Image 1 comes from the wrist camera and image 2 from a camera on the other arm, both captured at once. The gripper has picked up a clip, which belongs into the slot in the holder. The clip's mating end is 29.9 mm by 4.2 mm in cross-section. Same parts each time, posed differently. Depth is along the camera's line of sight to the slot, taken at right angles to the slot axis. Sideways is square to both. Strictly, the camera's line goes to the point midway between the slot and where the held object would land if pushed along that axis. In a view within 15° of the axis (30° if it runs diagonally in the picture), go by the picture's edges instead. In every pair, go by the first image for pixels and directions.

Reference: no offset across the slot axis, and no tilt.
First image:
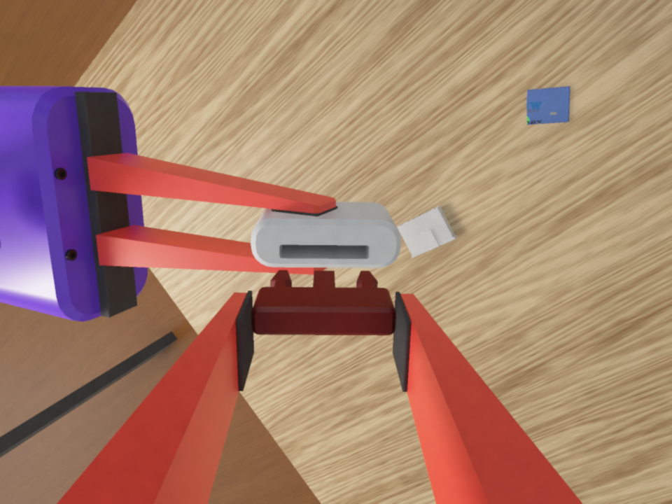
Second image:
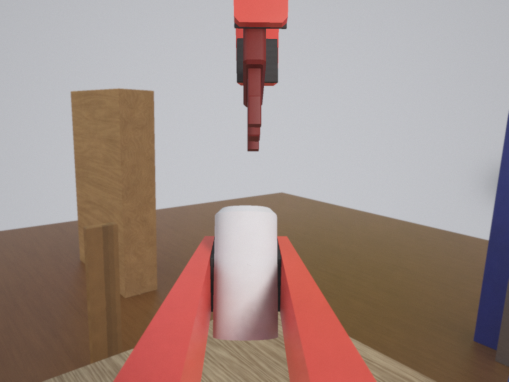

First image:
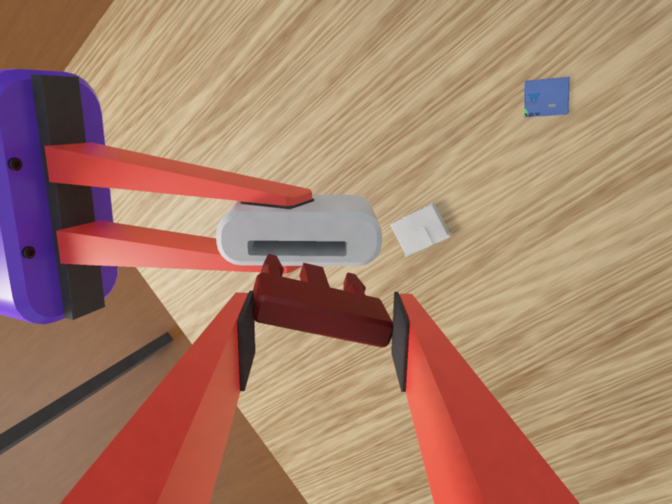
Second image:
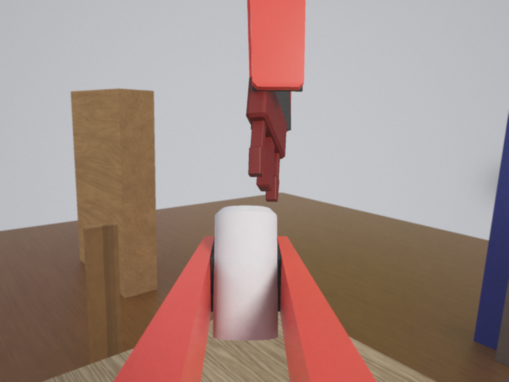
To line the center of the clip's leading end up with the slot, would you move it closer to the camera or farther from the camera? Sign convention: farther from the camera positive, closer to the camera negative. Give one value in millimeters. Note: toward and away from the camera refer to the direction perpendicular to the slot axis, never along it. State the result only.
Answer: -3.0
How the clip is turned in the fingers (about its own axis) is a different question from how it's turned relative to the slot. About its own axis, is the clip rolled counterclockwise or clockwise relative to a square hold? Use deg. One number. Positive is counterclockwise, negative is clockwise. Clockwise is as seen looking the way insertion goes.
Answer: -16
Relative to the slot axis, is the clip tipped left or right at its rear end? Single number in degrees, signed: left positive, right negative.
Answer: -8
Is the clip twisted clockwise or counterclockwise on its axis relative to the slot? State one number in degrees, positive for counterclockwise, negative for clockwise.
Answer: -16
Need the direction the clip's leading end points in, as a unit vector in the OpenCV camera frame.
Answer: [-0.15, -0.35, 0.92]

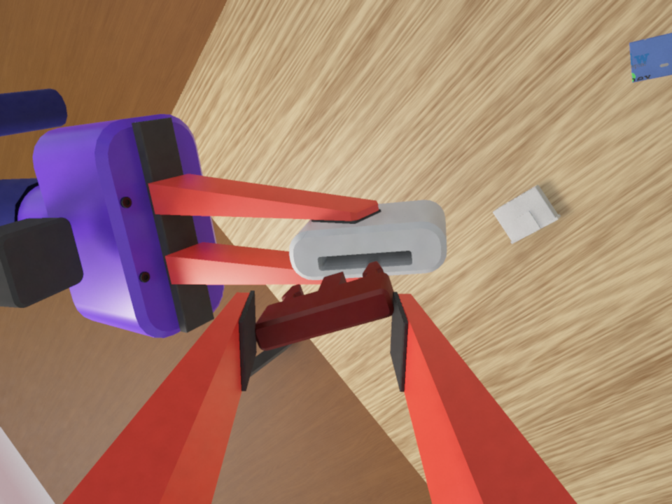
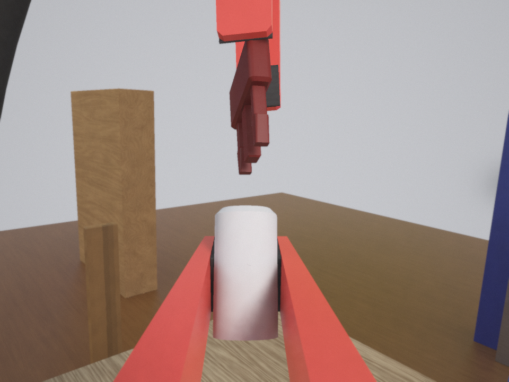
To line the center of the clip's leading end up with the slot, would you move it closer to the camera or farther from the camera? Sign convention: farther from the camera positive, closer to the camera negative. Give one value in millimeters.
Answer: -2.7
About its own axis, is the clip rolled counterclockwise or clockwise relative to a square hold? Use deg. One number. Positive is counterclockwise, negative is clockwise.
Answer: 19
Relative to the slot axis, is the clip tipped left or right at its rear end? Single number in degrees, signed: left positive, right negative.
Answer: -3
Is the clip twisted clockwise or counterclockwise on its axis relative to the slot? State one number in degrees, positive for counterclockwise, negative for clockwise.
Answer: 12
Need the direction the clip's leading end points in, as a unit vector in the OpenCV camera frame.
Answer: [0.10, -0.25, 0.96]

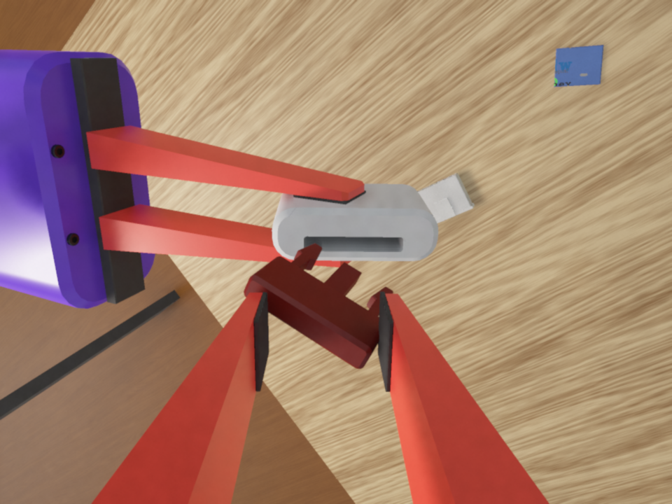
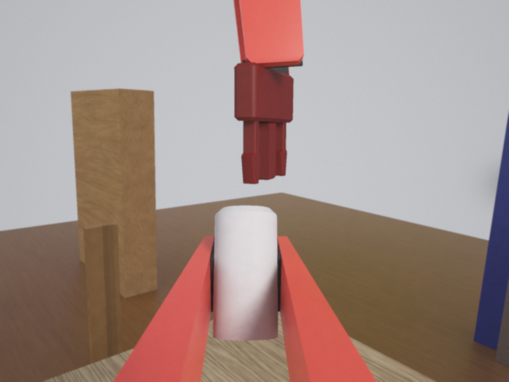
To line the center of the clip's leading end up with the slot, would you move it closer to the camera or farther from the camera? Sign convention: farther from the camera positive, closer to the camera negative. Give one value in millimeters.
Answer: -3.8
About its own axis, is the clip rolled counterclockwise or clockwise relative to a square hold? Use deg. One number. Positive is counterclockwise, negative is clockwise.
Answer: -25
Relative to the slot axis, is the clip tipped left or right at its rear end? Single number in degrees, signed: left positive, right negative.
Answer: 21
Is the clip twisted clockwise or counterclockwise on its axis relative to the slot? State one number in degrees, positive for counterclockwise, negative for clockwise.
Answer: -25
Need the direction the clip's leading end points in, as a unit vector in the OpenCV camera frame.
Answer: [0.34, -0.34, 0.88]

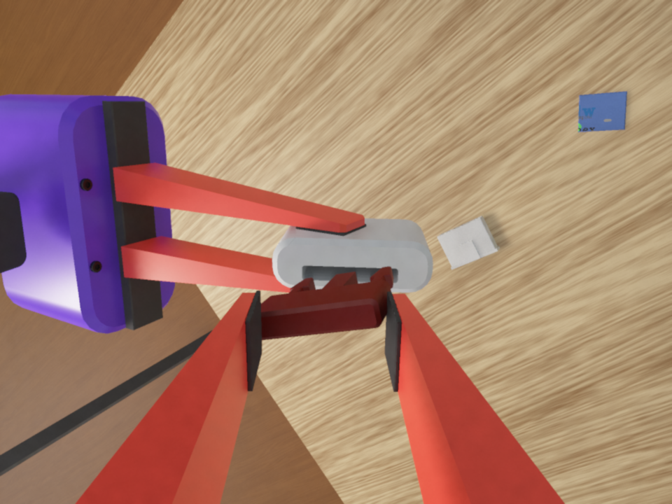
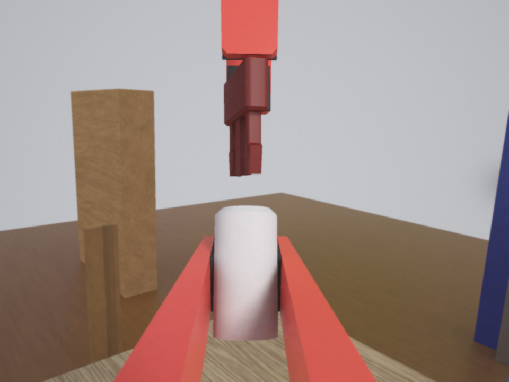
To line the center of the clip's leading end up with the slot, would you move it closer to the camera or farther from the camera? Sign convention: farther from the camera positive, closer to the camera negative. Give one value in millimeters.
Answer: 3.1
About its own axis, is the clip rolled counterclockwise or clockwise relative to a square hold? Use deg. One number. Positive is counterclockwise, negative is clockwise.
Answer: 14
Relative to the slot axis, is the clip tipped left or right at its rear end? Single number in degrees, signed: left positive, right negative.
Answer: 13
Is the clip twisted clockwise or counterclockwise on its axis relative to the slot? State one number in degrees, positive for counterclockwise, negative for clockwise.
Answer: 14
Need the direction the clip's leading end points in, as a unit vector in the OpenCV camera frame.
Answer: [0.28, -0.26, 0.92]
